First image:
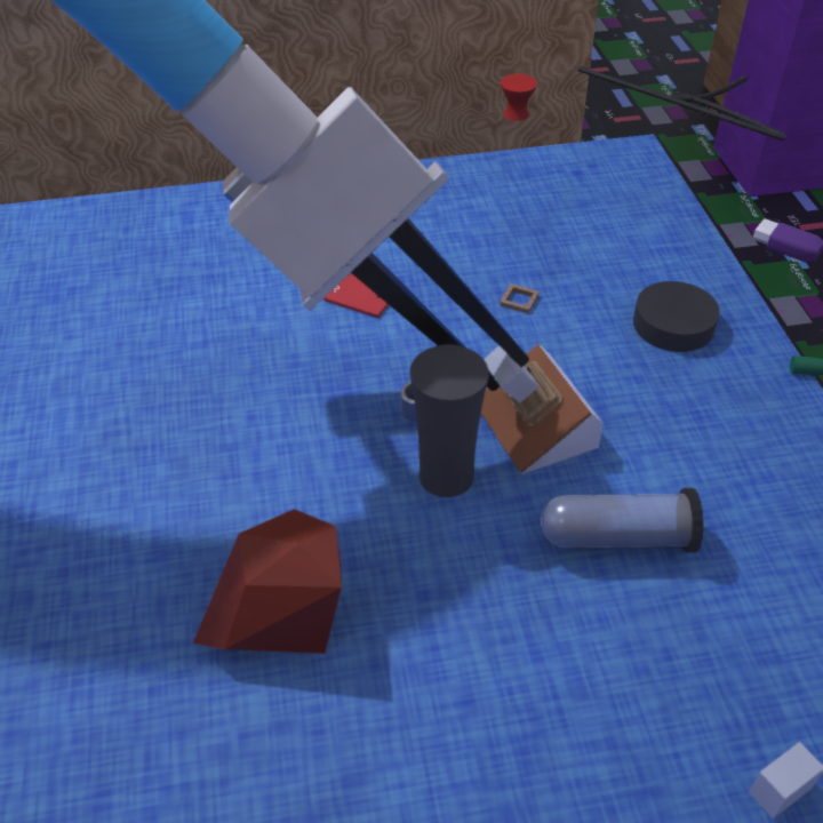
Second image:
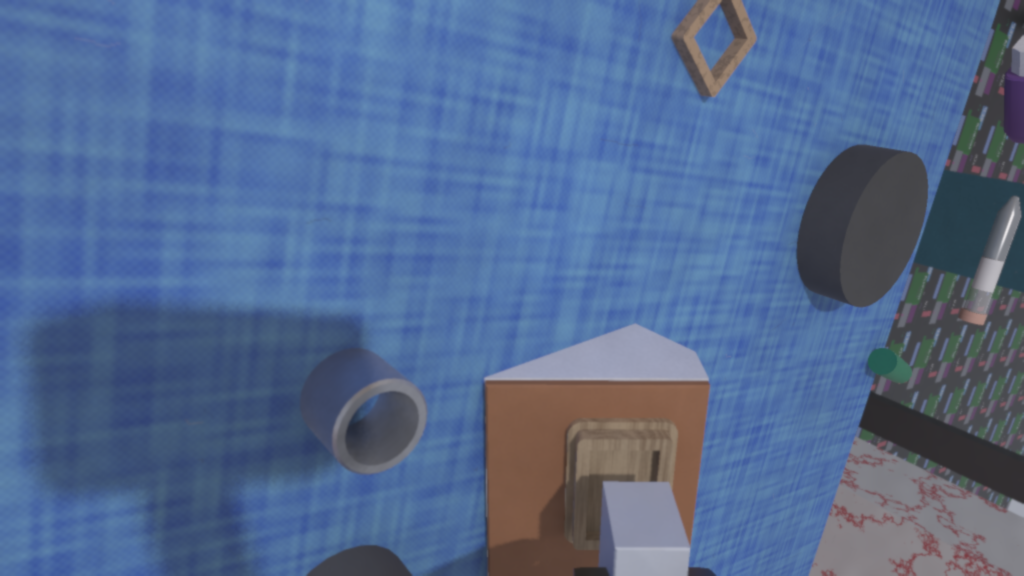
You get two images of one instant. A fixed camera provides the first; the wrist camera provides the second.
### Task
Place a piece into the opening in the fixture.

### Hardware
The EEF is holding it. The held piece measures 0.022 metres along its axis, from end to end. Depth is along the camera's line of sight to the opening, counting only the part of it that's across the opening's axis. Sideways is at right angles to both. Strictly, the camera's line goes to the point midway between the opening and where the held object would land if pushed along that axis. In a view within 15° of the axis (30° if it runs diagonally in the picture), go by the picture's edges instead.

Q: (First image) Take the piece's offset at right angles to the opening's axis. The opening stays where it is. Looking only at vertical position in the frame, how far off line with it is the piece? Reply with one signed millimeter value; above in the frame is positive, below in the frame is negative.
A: +1.0 mm

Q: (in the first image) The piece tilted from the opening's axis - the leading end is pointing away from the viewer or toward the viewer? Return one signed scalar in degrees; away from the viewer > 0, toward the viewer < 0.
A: -2

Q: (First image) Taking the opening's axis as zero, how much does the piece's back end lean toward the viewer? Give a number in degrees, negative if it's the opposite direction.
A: -2

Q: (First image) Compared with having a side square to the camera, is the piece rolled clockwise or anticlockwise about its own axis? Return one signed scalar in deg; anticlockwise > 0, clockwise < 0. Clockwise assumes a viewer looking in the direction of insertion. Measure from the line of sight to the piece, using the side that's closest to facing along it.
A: -11

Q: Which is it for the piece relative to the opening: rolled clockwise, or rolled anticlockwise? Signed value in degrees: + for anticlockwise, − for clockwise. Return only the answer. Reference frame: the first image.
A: 0
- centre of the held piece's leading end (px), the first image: (520, 381)
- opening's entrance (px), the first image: (528, 390)
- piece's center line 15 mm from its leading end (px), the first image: (507, 370)
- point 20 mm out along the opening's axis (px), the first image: (512, 377)
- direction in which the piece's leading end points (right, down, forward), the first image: [0.58, 0.39, 0.72]
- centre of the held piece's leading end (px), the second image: (632, 527)
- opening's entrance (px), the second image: (621, 496)
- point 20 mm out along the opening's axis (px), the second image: (634, 555)
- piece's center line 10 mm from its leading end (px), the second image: (639, 557)
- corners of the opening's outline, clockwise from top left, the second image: (590, 450), (660, 450), (651, 540), (585, 540)
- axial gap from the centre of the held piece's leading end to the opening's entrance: 11.5 mm
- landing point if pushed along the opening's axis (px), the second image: (625, 495)
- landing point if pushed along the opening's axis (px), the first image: (529, 388)
